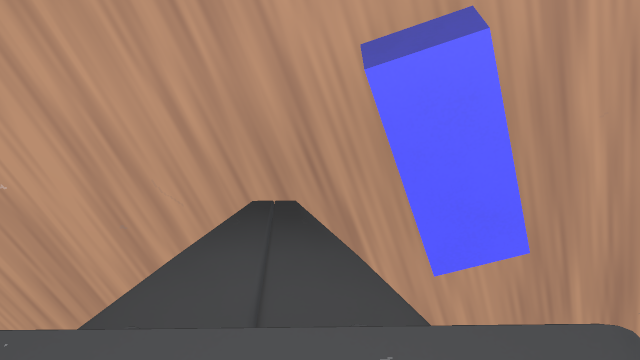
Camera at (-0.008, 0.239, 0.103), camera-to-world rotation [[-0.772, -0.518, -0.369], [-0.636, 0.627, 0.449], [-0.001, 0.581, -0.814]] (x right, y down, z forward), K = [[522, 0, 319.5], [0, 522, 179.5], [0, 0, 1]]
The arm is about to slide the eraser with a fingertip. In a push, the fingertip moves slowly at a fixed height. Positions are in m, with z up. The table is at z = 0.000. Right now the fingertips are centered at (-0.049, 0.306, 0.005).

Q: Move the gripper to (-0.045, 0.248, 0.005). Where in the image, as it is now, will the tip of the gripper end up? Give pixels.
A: (440, 9)

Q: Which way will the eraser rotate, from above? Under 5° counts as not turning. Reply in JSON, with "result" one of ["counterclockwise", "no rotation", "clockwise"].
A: {"result": "clockwise"}

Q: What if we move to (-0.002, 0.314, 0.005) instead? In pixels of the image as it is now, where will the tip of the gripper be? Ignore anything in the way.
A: (78, 119)

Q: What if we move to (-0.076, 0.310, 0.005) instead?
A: (349, 266)
